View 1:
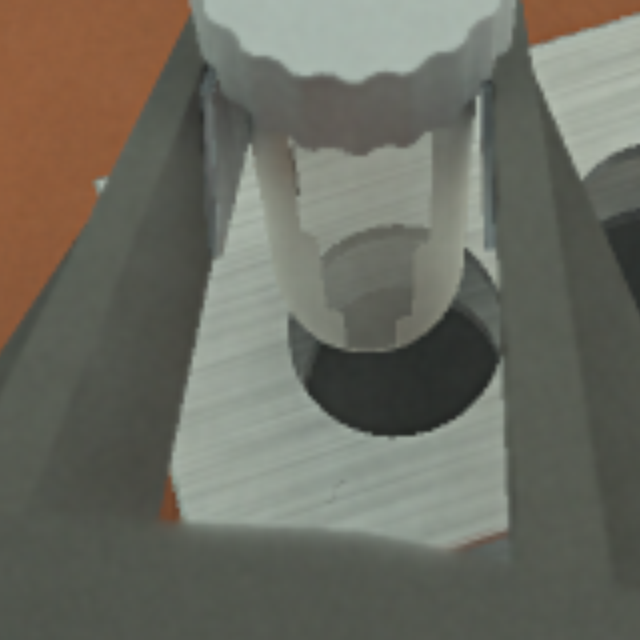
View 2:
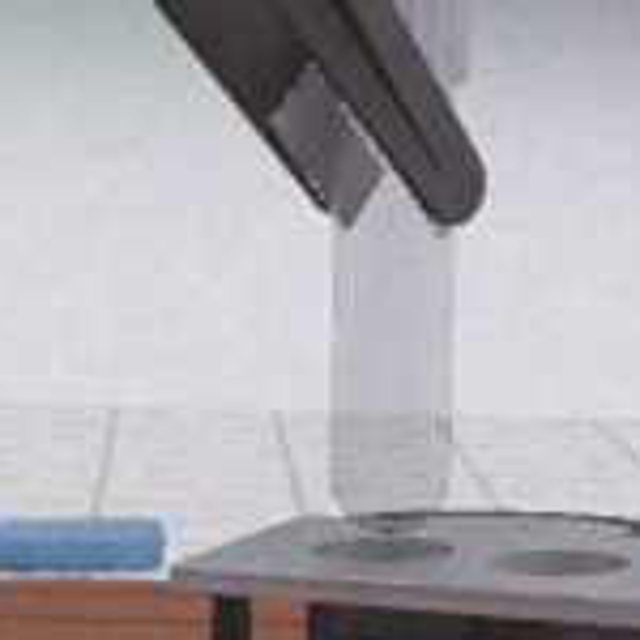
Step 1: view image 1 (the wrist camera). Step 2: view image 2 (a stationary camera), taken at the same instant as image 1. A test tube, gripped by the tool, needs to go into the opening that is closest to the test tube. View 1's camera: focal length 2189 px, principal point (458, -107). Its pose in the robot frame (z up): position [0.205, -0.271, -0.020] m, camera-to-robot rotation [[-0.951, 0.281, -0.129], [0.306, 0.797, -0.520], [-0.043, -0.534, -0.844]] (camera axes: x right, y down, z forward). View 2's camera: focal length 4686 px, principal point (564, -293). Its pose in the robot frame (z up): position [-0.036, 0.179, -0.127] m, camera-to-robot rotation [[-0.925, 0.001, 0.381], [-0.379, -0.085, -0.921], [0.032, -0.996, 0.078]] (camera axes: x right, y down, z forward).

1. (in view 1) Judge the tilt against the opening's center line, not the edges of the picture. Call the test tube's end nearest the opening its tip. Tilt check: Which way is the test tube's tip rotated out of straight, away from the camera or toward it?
The tip is rotated 2° away from the camera.
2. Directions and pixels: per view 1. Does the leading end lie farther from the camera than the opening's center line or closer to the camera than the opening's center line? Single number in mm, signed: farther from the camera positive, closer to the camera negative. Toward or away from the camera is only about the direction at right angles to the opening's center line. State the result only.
3.6
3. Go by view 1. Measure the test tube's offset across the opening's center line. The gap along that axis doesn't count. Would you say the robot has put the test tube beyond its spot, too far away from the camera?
Yes
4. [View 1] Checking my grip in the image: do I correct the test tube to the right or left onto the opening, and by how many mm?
Right, 1.5 mm
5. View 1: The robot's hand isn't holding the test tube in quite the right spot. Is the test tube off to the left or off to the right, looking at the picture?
It's off to the left.
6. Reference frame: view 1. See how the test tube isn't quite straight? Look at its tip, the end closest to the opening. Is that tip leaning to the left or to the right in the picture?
Left
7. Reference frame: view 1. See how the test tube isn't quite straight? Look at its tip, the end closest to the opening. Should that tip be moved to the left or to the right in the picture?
Right
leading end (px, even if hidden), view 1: (370, 282)
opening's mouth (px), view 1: (396, 328)
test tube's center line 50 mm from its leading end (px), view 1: (357, 35)
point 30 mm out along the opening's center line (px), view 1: (377, 196)
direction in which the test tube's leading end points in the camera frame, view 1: [-0.02, 0.45, 0.89]
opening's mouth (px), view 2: (383, 549)
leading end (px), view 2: (389, 531)
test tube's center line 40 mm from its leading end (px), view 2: (394, 200)
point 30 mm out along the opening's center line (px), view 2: (383, 297)
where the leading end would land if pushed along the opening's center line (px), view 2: (389, 544)
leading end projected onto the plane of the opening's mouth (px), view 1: (371, 288)
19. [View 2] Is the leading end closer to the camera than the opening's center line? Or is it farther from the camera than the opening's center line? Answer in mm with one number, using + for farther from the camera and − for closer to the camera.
3.8
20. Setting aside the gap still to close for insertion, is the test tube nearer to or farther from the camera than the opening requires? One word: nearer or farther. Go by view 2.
farther
